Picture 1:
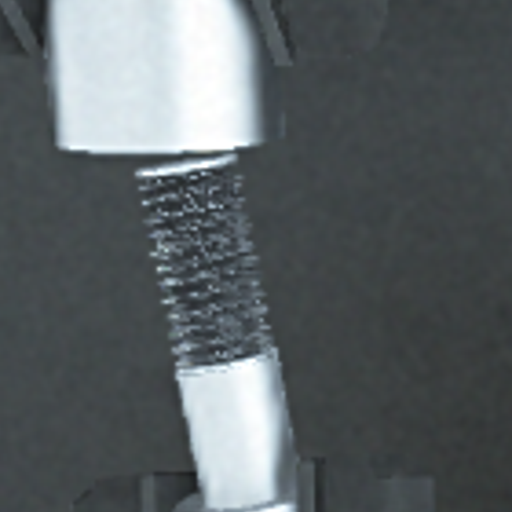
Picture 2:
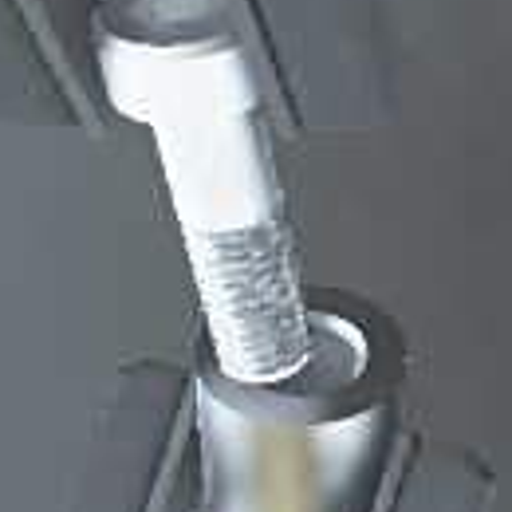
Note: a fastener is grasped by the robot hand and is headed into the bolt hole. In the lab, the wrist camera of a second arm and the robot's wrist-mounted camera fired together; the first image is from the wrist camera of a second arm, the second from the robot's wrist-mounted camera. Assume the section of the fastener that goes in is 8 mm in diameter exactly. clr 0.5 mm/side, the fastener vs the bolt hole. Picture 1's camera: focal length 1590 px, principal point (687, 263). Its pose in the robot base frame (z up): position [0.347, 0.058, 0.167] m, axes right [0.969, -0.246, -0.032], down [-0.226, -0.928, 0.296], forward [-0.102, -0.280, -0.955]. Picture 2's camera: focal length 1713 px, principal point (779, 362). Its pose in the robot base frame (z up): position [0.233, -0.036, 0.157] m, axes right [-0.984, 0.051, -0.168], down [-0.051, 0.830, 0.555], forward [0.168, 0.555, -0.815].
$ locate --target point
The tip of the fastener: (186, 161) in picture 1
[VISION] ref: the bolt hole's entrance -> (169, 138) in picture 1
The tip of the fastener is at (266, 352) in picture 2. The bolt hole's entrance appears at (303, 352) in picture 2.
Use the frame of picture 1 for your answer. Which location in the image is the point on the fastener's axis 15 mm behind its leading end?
(224, 348)
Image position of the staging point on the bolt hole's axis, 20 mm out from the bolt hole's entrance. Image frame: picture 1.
(184, 384)
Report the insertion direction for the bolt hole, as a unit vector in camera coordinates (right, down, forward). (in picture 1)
[0.00, -0.98, -0.19]
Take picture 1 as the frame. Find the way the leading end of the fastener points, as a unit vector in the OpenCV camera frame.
[-0.15, -0.98, -0.15]
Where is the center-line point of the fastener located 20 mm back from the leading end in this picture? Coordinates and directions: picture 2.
(217, 154)
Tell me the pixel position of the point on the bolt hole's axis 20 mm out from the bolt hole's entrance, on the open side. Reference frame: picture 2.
(298, 162)
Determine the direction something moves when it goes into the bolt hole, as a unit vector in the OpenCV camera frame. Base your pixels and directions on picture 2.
[-0.17, 0.73, 0.67]
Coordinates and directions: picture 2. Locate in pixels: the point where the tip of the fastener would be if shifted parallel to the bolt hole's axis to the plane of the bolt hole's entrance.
(267, 365)
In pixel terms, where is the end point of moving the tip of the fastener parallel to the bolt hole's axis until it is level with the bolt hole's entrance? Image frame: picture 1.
(185, 142)
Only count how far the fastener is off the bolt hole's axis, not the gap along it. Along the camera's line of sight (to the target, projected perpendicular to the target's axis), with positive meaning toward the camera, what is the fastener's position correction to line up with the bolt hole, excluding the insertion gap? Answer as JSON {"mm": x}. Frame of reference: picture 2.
{"mm": -1.4}
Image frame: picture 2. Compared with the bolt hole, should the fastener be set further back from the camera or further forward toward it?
Further back
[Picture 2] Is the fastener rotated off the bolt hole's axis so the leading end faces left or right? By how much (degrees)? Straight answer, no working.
8.6° right
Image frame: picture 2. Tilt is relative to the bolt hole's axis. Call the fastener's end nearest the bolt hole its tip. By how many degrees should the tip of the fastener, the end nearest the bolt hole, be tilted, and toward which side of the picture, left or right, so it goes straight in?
8.6° to the left
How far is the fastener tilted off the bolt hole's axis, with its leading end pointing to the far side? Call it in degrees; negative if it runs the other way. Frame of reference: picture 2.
-2.1
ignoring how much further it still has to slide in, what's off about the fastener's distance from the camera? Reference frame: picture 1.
it's too close
